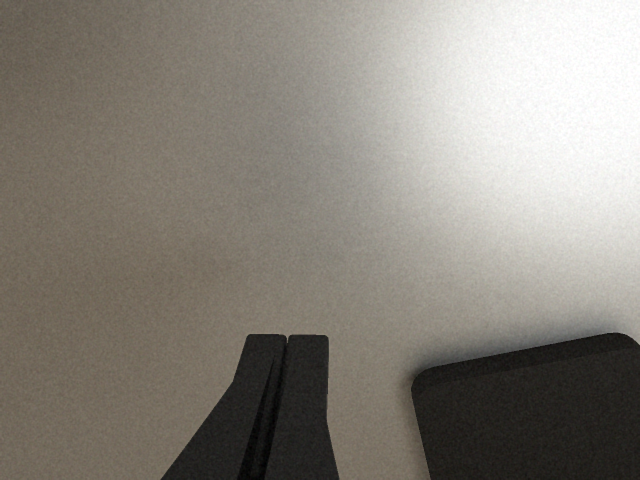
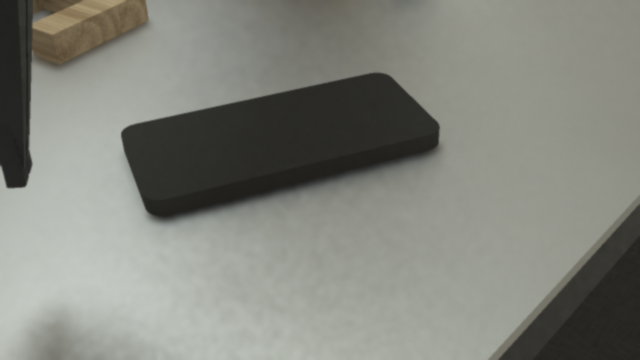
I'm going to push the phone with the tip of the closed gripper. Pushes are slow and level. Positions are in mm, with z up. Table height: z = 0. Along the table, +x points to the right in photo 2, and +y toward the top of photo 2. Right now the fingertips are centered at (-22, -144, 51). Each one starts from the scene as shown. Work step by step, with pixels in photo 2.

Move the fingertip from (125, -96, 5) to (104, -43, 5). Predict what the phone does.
Center of mass: (280, 136)
Path: (392, 192) to (344, 133)
Looking along the push, its line passes 31 mm right of the center of mass.
Pushing on the right turns it counterclockwise.
Answer: It slides, and turns counterclockwise by about 20° (seen from above).

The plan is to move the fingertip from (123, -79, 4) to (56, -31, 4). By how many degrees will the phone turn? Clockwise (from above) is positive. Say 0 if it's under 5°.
Center of mass: (280, 136)
Path: (387, 172) to (254, 125)
Looking along the push, its line passes 2 mm right of the center of mass.
The fingertip meets that side 33° from head-on, so it slides along it, and the force ends up right of the center of mass.
That turns it counterclockwise.
Answer: -16

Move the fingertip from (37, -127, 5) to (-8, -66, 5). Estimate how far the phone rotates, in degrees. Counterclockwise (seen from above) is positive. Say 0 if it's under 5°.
Center of mass: (280, 136)
Path: (194, 240) to (118, 164)
Looking along the push, its line passes 76 mm left of the center of mass.
Pushing on the left turns it clockwise.
Answer: -27

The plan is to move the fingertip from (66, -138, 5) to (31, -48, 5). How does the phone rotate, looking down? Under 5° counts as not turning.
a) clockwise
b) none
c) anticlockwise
Center of mass: (280, 136)
Path: (260, 254) to (202, 143)
Looking along the push, its line passes 38 mm left of the center of mass.
Pushing on the left turns it clockwise.
Answer: a

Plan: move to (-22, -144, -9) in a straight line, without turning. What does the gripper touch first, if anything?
Path of the gripper's tip: (20, 176) to (54, 293)
Height above the table: 51 mm to -9 mm
After 52 mm, a finger hits the table at (56, 278).
Answer: The table

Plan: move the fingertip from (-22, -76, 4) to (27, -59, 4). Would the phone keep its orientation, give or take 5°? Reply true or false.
Center of mass: (280, 136)
Path: (86, 177) to (192, 155)
The line of the push goes through the center of mass.
That leaves almost no lever to turn it.
Answer: true

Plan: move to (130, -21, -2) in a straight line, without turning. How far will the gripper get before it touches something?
Path of the gripper's tip: (20, 176) to (391, 121)
Height above the table: 51 mm to -2 mm
After 160 mm, a finger hits the phone at (338, 131).
Answer: About 160 mm

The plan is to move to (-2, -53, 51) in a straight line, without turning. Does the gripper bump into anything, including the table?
Path of the gripper's tip: (20, 176) to (120, 66)
Height above the table: 51 mm to 51 mm
Nothing is in the way.
Answer: No
